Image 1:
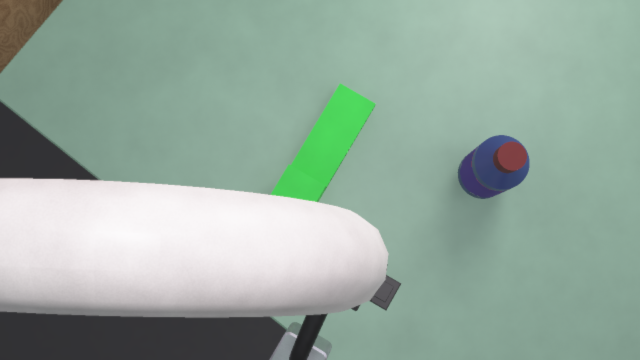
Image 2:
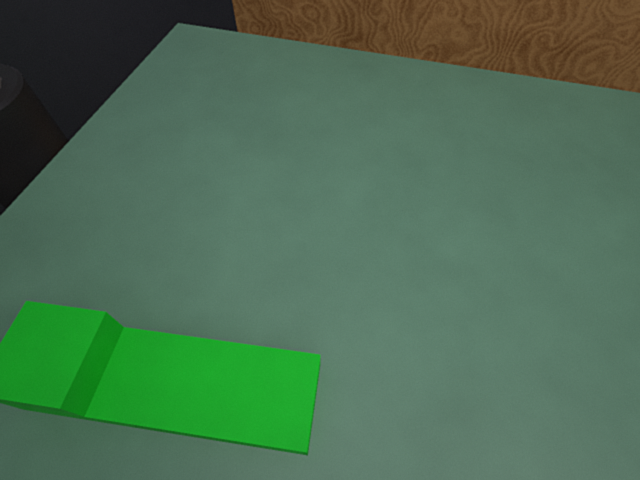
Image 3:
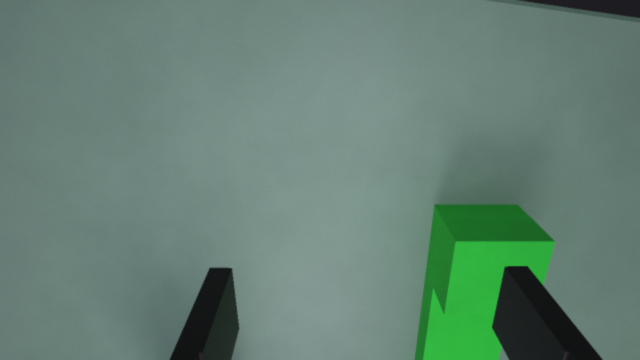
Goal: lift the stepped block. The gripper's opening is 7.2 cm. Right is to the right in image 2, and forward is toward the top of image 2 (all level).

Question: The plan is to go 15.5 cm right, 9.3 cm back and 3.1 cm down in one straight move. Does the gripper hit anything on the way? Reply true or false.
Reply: true
